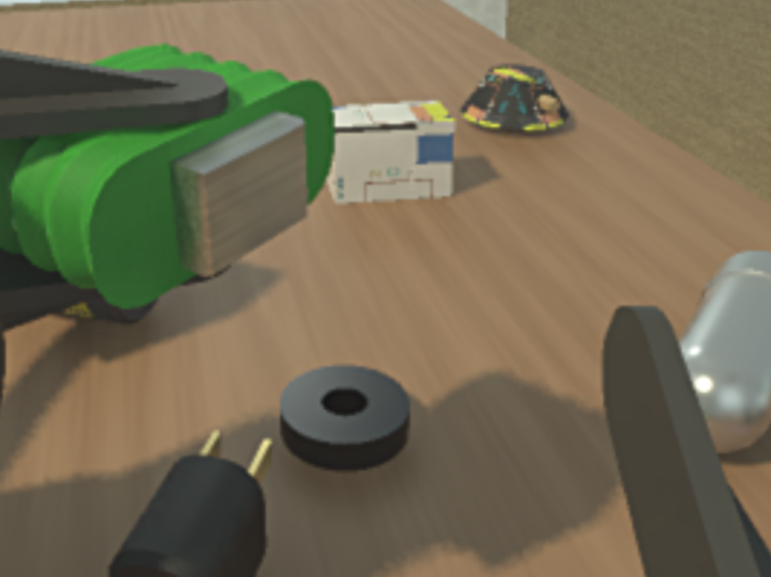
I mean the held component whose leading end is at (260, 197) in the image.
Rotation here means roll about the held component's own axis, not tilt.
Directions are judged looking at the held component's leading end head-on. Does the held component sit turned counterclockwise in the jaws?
yes
